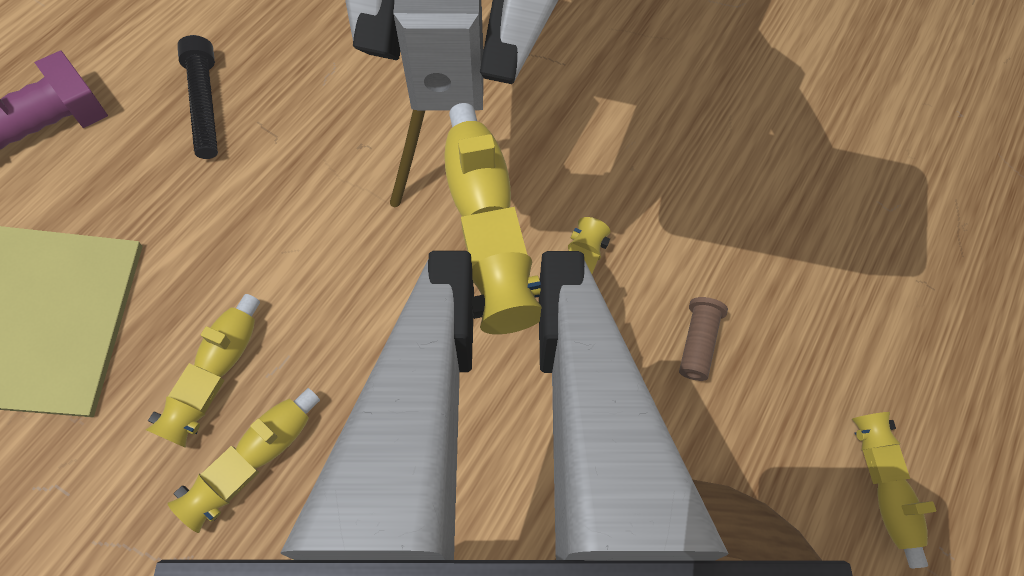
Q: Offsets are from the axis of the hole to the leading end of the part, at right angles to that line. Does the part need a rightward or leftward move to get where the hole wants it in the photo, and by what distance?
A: Leftward, 5.6 mm
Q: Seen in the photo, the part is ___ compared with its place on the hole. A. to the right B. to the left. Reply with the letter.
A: A
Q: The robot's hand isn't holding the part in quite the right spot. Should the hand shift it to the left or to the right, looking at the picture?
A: It should shift it to the left.
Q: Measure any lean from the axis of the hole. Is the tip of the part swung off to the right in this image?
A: No.
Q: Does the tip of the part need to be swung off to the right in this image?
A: Yes.
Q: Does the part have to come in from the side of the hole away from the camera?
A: No
